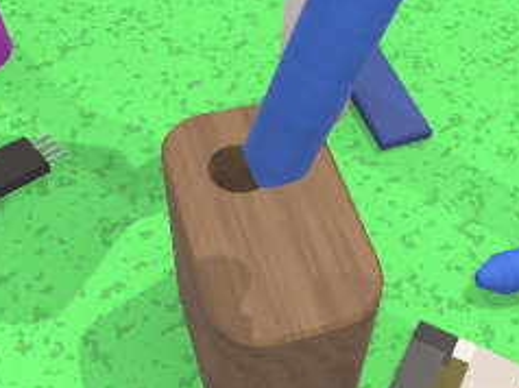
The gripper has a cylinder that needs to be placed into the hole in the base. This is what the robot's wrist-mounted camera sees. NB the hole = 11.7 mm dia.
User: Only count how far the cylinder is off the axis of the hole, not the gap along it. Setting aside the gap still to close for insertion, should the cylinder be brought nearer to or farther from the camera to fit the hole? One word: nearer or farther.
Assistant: farther

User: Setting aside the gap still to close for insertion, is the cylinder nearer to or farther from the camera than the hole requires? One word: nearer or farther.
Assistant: nearer

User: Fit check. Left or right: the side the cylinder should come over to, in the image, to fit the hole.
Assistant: Left

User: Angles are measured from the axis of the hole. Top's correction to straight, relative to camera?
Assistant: 2.0° away from the camera.

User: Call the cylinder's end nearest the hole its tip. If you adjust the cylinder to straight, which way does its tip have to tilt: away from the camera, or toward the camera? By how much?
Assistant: Toward the camera, 2.0 degrees

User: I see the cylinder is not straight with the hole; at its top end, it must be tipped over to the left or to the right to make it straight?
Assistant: It must be tipped to the left.

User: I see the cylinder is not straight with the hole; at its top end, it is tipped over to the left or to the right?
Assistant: It is tipped to the right.
